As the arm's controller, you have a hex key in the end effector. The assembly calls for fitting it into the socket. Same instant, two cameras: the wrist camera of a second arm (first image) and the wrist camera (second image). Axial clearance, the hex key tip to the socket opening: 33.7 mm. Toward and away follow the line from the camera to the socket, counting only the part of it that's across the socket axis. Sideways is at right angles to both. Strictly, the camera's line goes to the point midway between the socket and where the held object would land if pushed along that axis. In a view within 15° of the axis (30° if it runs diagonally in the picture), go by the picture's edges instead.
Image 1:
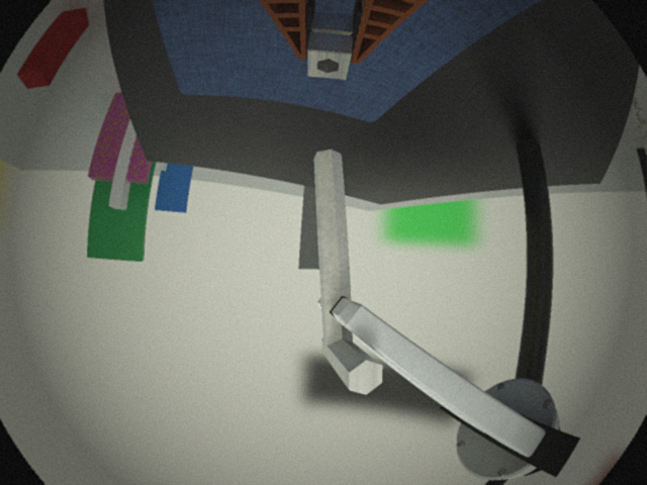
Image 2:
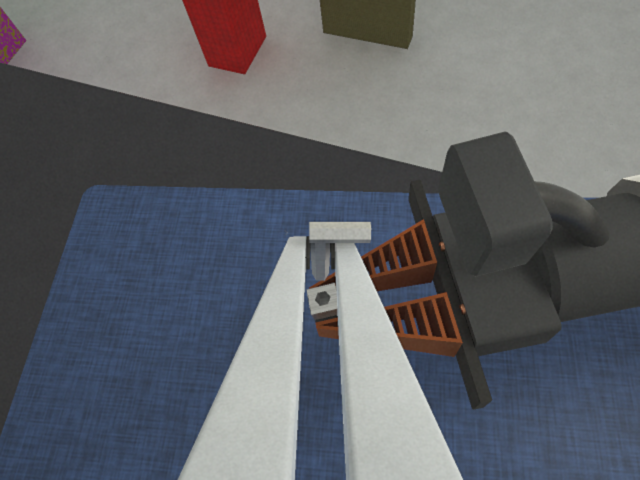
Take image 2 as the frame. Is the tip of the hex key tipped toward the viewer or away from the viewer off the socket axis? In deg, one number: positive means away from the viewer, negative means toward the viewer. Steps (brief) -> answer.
Tip at (320, 273)
50 mm back along its center line: (320, 229)
If it were straight, that would be at (291, 217)
The difference has a component of 22.3 px toward the viewer
At about 2.63 px/mm, that's 22.3 / 2.63 = 8.5 mm
Its rear end leans asin(8.5 / 50) = 10° that way, so its tip points away from the viewer
So: 10
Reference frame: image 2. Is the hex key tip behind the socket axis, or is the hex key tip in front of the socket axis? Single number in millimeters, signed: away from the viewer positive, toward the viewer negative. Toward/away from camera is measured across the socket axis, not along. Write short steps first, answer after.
Image 2: tip at (320, 273), socket at (322, 298)
Image 1: tip at (327, 154), socket at (327, 66)
Let g be the gap along the axis, d the offset away from image 2's camera, and s the offset to the right in image 2
s ≈ 4.3 mm
In image 2 it looks 9.4 mm out along the axis: 0.38 g + 0.93 d - 0.02 s = 9.4
In image 1 it looks 22.1 mm out along the axis: 0.76 g + 0.18 d - 0.63 s = 22.1
Solving: g = 33.5 mm, d = -3.5 mm
So: -3.5
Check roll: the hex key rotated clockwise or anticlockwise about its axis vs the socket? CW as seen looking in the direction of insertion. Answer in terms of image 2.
clockwise
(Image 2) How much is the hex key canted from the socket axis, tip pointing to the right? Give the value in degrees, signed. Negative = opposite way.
-7
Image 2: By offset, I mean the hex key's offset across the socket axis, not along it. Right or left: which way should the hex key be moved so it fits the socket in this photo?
left
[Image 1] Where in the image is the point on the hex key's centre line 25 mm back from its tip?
(333, 255)
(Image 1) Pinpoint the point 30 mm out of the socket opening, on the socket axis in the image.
(319, 147)
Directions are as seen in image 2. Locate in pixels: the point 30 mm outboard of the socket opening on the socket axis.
(309, 275)
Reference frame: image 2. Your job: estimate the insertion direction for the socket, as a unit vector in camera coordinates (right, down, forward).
[0.19, 0.43, 0.88]
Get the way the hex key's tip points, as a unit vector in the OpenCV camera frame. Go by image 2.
[0.00, 0.36, 0.93]
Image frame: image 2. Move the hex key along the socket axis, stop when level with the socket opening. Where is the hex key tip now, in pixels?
(333, 299)
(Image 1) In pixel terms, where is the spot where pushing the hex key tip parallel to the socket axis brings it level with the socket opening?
(335, 56)
